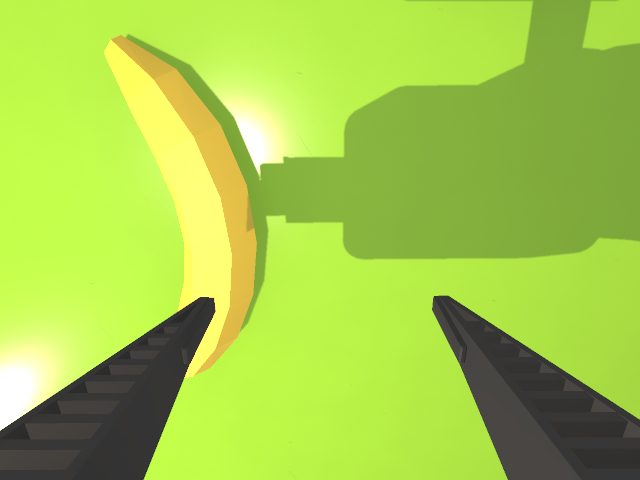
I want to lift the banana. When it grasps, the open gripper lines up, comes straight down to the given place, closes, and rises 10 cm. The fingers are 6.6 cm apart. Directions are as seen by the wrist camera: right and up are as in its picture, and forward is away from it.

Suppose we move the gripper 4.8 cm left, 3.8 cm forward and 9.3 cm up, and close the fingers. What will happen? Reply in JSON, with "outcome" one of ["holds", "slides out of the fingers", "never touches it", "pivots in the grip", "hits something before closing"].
{"outcome": "hits something before closing"}
